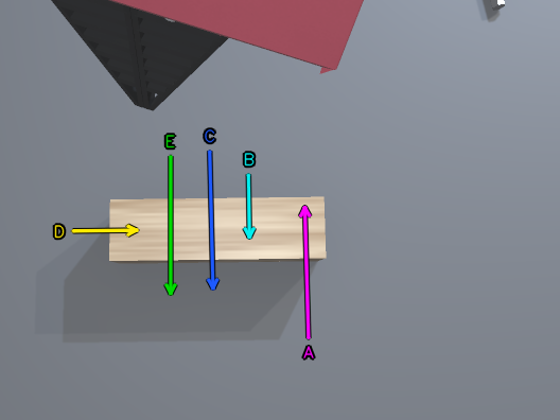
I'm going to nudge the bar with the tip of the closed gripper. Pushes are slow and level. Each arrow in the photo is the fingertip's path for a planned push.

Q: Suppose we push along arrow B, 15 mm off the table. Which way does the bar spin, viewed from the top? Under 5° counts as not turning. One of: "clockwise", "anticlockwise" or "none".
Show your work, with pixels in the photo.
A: The push goes from (248, 174) to (249, 237).
In the photo, it goes mostly down.
The center of mass is at (218, 231).
The push's line passes right of the center of mass.
Pushing down, right of the center of mass, turns it clockwise.
Answer: clockwise
